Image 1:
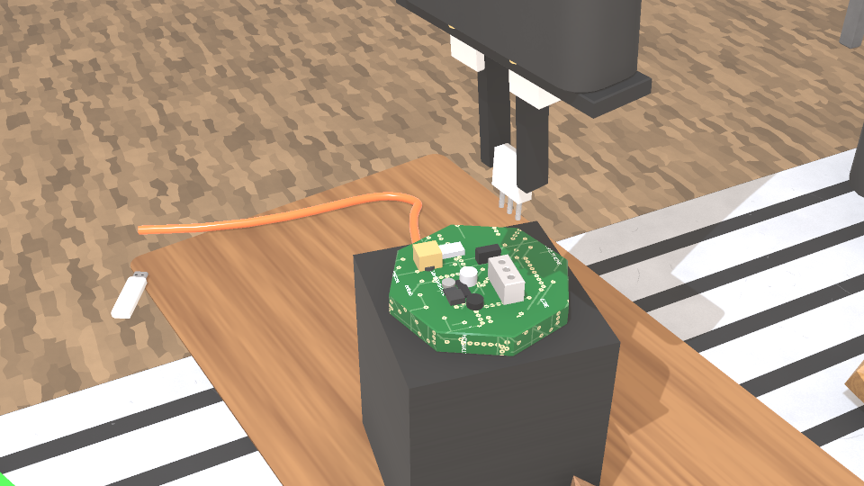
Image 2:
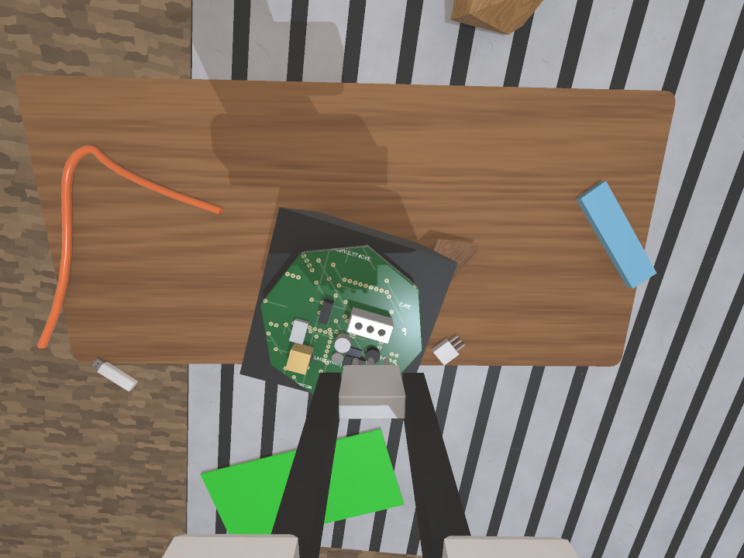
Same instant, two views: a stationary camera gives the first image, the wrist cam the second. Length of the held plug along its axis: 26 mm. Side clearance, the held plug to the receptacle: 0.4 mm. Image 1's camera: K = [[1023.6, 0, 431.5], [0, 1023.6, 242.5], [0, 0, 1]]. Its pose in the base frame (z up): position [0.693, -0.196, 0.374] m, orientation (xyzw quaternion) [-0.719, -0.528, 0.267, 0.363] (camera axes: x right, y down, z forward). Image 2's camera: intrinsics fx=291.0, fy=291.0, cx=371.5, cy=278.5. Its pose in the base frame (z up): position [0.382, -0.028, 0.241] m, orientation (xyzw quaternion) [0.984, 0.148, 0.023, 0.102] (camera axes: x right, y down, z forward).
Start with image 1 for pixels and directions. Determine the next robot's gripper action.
Roll the held plug 17 deg clockwise, as seen from its rear end. Then slide it straight in.
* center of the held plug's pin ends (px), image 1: (509, 212)
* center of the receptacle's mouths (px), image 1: (506, 269)
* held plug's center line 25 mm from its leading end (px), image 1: (514, 155)
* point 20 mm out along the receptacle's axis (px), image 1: (508, 228)
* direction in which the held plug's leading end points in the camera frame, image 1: [-0.03, 0.82, 0.58]
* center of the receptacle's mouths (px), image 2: (370, 329)
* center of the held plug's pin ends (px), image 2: (371, 360)
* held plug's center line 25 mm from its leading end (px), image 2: (372, 406)
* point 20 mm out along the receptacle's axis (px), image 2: (370, 350)
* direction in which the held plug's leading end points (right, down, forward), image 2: [-0.01, -0.17, 0.99]
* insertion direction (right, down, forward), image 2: [-0.02, -0.21, 0.98]
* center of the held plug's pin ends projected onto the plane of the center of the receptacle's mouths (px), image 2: (370, 329)
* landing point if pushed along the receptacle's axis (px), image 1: (506, 269)
